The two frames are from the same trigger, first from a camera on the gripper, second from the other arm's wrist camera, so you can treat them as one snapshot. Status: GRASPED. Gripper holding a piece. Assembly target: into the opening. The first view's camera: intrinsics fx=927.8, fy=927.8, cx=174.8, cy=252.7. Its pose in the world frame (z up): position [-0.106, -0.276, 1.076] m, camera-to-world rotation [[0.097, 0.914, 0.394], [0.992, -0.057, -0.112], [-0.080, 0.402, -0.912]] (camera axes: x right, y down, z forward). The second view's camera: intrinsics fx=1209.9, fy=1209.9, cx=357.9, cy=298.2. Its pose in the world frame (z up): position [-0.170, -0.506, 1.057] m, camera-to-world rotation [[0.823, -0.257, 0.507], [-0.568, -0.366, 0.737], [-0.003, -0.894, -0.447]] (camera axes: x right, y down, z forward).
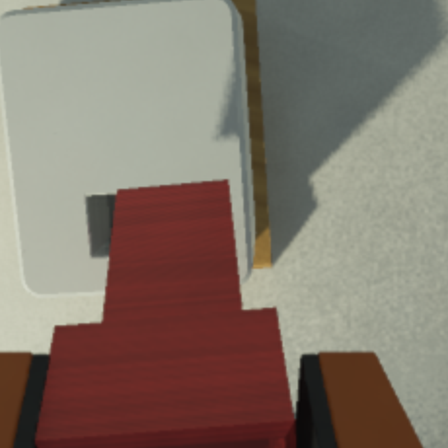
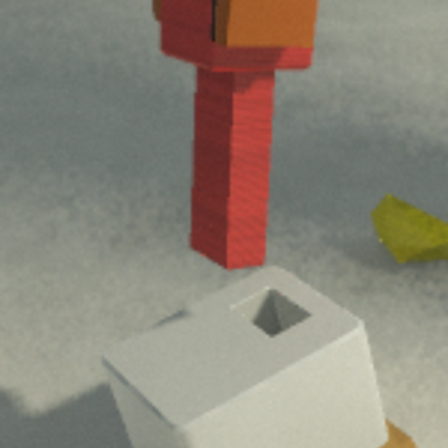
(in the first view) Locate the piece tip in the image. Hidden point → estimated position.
[175, 210]
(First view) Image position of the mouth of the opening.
[140, 223]
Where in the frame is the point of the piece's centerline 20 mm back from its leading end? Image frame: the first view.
[176, 283]
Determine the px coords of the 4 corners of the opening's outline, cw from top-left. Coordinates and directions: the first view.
[86, 195], [190, 189], [195, 250], [92, 256]
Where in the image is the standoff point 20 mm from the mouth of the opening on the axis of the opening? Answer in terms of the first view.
[121, 246]
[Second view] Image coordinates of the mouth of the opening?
[270, 311]
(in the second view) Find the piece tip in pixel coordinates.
[226, 258]
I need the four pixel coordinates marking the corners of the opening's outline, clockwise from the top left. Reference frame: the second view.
[232, 306], [270, 287], [310, 315], [271, 336]
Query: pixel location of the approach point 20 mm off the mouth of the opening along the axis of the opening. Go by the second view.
[250, 234]
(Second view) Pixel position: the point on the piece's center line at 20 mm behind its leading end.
[230, 168]
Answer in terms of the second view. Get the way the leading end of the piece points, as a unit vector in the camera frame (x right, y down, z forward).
[-0.08, 0.94, 0.32]
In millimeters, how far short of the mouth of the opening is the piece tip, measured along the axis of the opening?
13 mm
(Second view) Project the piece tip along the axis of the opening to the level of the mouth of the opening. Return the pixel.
[240, 306]
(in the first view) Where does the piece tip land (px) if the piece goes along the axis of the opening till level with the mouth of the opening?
[183, 198]
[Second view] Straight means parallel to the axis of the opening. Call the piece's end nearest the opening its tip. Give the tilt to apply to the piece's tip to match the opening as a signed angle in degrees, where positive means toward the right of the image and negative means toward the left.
+17.2°
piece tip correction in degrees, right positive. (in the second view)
17.2
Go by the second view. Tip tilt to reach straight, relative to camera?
11.8° away from the camera.
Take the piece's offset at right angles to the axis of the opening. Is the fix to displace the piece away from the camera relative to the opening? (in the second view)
No
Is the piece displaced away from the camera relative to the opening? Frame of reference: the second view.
Yes
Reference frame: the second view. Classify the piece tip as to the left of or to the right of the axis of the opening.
Left
